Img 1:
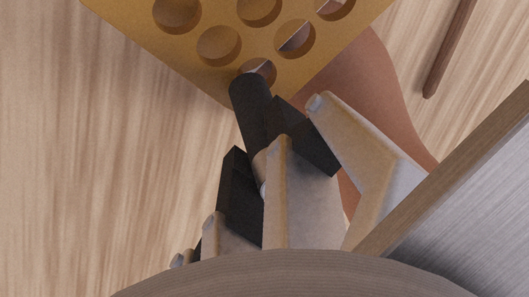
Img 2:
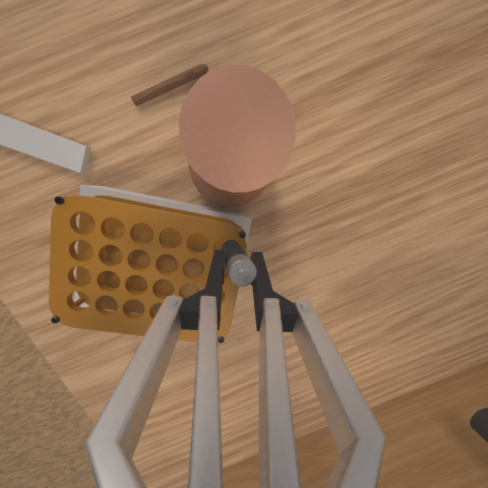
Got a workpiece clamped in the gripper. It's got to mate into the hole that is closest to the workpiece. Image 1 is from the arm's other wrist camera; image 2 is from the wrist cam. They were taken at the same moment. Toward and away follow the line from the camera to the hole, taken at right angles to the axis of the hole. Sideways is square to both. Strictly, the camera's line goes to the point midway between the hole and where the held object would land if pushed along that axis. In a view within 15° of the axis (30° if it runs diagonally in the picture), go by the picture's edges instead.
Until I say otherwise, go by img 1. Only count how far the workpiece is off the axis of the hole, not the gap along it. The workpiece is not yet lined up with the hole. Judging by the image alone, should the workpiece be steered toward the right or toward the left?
Toward the right

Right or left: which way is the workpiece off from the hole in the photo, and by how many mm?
Left, 5 mm

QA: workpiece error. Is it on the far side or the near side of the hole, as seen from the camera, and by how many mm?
Far side, 2 mm

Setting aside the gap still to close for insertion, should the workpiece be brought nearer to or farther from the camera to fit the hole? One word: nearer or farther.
nearer

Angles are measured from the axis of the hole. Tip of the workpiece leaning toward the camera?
Yes

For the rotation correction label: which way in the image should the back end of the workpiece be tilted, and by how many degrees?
Right, 4.6°

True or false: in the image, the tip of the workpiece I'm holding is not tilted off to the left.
True
